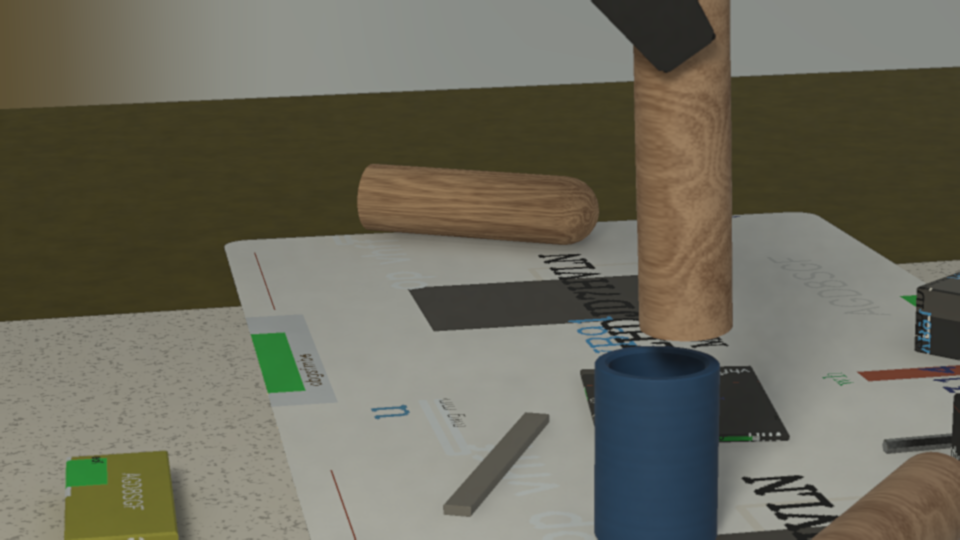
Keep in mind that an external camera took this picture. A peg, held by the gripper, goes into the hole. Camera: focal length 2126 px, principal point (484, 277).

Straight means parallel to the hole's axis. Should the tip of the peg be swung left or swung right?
It should be swung left.
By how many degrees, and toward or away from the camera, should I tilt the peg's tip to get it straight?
3.7 degrees, toward the camera.
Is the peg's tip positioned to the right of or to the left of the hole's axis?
Right
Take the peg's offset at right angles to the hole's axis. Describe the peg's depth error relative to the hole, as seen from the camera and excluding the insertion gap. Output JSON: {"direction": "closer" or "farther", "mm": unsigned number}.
{"direction": "closer", "mm": 5.8}
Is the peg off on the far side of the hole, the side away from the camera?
No
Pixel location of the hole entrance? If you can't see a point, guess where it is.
(657, 362)
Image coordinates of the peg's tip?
(686, 325)
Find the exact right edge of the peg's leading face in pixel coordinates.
(732, 325)
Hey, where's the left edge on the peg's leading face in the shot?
(639, 326)
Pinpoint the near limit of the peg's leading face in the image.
(686, 341)
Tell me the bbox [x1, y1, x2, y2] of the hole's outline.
[608, 349, 705, 376]
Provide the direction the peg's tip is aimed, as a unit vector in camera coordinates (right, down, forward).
[0.04, 0.95, 0.30]
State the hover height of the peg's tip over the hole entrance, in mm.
11.1 mm
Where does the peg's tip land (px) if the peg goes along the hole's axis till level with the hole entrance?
(685, 369)
